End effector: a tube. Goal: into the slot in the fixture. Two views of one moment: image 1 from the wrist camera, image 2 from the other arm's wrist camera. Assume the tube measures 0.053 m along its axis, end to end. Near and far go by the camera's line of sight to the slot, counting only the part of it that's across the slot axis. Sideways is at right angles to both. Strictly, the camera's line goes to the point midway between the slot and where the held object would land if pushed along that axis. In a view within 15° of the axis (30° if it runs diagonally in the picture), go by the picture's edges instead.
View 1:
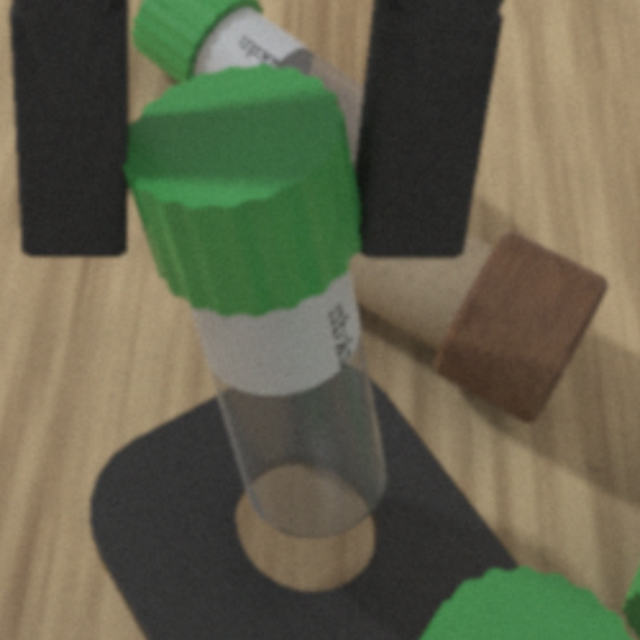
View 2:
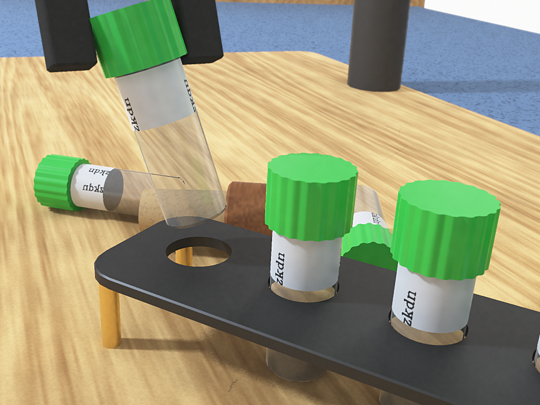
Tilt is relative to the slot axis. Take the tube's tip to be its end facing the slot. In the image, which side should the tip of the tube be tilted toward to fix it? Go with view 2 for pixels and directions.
Left

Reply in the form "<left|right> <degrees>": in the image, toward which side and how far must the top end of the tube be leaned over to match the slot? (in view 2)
right 18

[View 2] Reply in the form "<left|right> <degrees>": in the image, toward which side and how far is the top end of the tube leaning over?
left 18

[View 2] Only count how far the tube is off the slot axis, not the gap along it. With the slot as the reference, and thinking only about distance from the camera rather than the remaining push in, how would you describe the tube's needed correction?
Closer to the camera

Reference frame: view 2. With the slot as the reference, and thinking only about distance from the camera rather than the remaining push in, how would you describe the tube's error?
Further from the camera than the target

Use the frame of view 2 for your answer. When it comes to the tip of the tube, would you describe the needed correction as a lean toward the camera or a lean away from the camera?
Away
